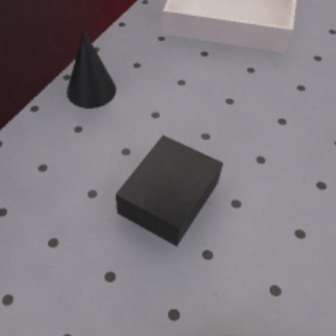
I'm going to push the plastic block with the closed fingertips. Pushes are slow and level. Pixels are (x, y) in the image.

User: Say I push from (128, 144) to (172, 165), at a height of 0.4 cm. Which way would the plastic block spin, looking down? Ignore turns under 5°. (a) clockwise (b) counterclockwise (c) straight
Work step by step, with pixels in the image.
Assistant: In the image, it goes mostly right.
The center of mass is at (169, 188). Projected to the push's height, it's at (168, 194).
The push's line passes above the center of mass.
Pushing right, above the center of mass, turns it clockwise.
Answer: a
